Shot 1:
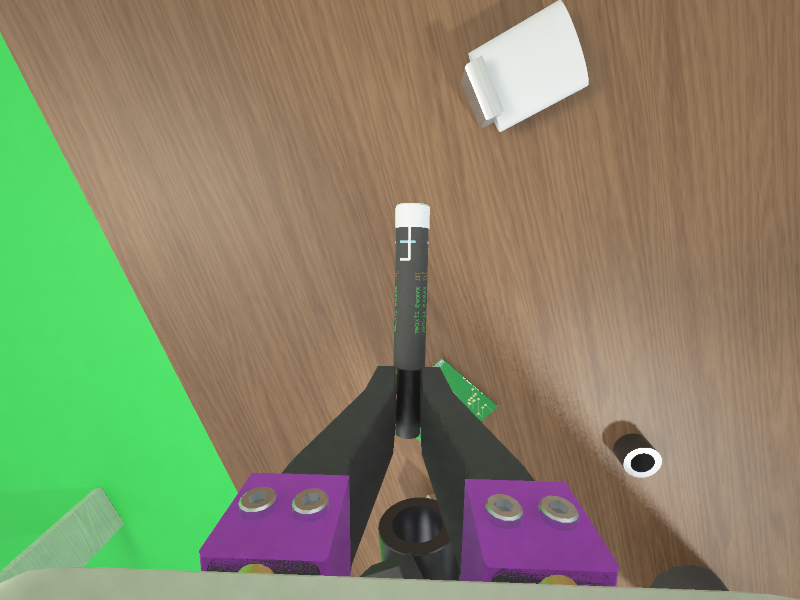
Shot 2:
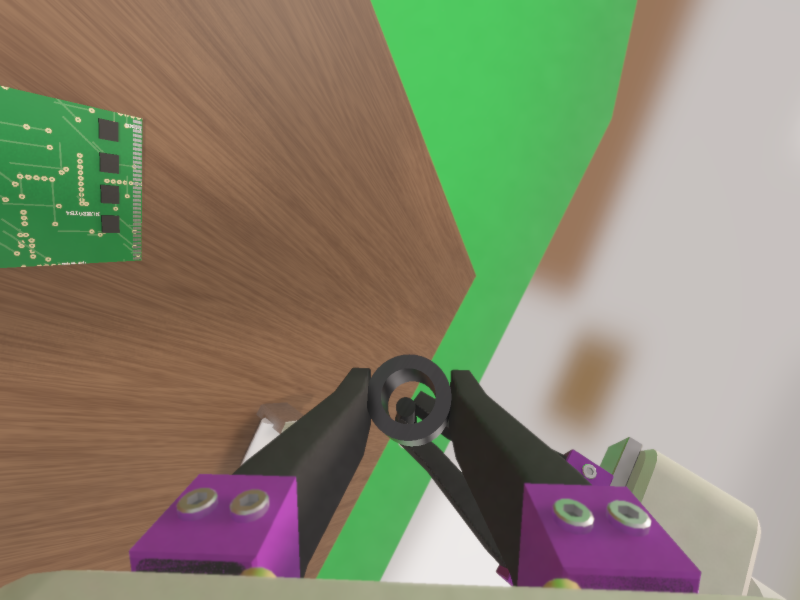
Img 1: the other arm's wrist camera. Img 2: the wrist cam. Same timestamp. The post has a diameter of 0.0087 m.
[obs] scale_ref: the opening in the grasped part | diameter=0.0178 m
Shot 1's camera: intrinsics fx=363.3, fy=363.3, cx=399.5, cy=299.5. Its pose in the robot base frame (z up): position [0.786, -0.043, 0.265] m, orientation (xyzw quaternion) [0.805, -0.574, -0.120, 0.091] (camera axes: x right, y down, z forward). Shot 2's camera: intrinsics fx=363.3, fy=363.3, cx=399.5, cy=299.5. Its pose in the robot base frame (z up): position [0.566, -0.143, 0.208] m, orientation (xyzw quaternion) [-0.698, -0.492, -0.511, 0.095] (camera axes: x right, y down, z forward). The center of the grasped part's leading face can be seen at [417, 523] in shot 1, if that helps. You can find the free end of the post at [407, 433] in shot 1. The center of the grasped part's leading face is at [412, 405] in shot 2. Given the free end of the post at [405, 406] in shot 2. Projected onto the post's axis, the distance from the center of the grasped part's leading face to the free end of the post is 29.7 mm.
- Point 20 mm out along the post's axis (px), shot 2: [405, 393]
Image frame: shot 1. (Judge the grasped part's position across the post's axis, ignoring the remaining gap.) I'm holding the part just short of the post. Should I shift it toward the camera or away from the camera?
I should shift it away from the camera.
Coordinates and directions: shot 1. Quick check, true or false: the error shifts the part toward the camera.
True
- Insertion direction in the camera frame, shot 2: [0.02, 0.51, 0.86]
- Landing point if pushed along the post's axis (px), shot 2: [411, 423]
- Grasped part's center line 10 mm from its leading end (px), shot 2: [410, 400]
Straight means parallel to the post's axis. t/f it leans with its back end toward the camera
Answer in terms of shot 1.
false
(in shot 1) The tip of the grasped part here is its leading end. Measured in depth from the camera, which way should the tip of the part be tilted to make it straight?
Away from the camera
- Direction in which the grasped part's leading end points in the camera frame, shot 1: [-0.09, -0.99, -0.13]
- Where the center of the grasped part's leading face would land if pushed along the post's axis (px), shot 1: [419, 442]
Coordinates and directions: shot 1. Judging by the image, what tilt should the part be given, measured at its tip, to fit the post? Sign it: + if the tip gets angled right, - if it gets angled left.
6°
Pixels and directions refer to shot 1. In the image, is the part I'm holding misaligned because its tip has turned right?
No
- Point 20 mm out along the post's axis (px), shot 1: [406, 485]
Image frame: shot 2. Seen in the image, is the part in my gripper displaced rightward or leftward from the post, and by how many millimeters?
Rightward, 3 mm
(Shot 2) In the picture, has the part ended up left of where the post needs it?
No
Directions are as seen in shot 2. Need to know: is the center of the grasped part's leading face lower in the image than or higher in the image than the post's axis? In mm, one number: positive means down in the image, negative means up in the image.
7
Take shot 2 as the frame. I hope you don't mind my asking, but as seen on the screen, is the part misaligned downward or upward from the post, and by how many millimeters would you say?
Downward, 7 mm
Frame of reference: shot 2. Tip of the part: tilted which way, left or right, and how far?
5° to the right
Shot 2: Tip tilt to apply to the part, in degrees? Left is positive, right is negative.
+5°
